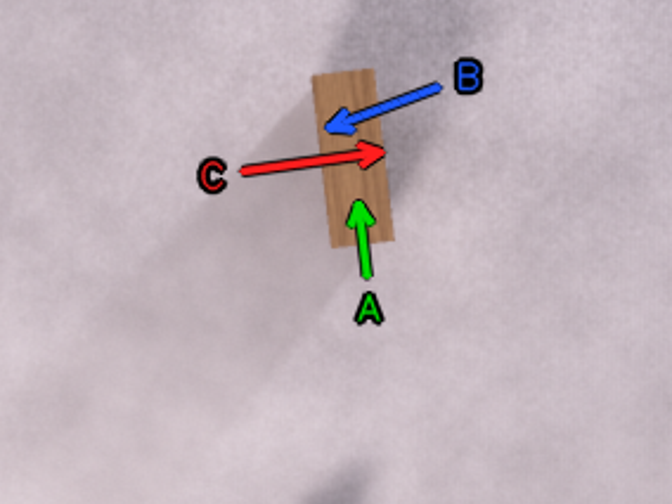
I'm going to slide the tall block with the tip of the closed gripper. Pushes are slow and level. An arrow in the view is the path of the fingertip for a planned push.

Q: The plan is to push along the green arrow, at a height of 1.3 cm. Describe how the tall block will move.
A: It slides along with almost no turn.
